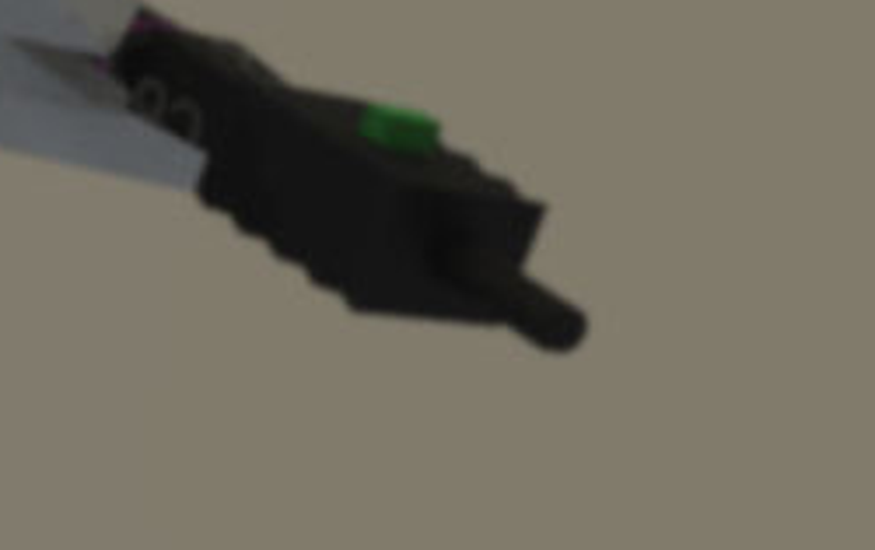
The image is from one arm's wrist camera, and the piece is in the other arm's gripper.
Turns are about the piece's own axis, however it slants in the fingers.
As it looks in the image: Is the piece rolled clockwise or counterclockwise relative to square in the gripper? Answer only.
Counterclockwise
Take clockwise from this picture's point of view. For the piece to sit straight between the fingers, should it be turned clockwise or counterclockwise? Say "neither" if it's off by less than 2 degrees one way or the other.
Clockwise
